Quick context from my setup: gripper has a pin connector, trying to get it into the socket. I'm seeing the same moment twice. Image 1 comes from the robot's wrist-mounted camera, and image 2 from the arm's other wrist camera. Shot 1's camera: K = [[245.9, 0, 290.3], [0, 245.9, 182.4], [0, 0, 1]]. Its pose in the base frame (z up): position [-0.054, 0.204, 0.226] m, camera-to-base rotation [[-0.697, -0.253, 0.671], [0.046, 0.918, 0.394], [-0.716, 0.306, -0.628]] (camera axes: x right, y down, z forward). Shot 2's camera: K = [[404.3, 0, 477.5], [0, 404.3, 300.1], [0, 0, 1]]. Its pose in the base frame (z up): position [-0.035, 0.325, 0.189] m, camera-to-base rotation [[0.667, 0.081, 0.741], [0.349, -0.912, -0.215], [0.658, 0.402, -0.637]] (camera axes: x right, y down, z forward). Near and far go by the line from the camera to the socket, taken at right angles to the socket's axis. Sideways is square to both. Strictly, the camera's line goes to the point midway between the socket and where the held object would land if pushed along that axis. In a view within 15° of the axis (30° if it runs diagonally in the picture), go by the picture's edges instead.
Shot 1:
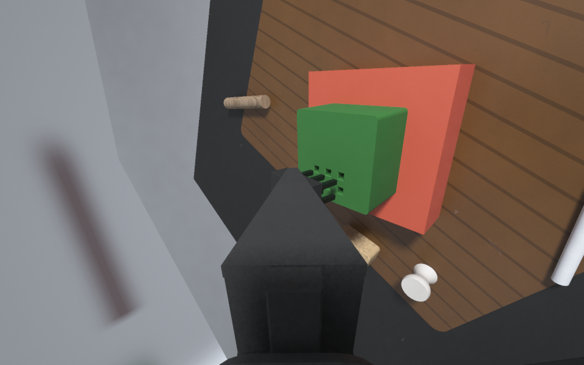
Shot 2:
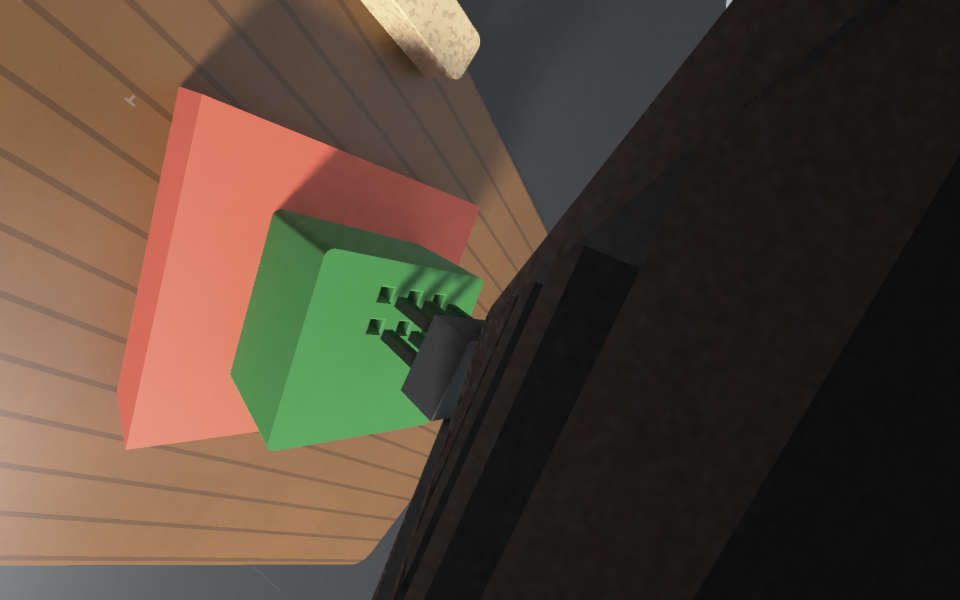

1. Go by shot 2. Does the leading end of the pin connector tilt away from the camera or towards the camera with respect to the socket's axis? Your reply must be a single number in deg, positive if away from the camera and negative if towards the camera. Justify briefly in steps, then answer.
If it were straight, the pin connector would be seen about 45° from end-on
It's seen about 50° from end-on
Its back end leans 50 - 45 = 5° away from the camera, so its leading end points towards the camera
Answer: -5

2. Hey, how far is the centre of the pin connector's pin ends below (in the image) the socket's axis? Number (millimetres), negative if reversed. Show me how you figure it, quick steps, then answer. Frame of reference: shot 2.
Leading end at (419, 320), socket at (408, 313)
Gap along the axis ≈ 7.9 mm
Pushed straight in, it lands at (407, 311)
Its miss has a component of 0.8 px up in the image
Scale that way ≈ 2.78 px/mm
Offset = 0.8 / 2.78 = 0.3 mm
Answer: -0.3

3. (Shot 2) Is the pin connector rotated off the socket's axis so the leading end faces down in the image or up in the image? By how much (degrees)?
2° up

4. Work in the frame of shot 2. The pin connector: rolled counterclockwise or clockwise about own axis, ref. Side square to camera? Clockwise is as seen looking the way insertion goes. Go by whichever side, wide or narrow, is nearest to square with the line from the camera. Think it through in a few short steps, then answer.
Across its leading end, its midline runs from (411, 339) to (428, 300)
Square to the camera, that would run from (405, 337) to (434, 303)
So it's rolled about 24° counterclockwise
Answer: counterclockwise

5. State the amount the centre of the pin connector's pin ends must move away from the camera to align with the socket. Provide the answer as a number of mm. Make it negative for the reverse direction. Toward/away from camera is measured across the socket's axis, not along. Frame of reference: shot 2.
1.3

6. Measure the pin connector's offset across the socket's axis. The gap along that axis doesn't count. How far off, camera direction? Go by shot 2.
1.3 mm too close to the camera.
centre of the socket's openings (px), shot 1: (327, 179)
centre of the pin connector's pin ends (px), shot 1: (322, 184)
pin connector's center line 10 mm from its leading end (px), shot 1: (313, 187)
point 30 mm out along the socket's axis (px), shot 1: (301, 192)
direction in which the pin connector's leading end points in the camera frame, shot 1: [0.76, -0.24, 0.61]
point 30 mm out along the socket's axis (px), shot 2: (461, 353)
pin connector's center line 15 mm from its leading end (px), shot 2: (446, 342)
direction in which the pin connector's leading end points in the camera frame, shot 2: [-0.68, -0.46, 0.58]
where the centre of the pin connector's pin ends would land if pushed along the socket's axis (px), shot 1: (328, 180)
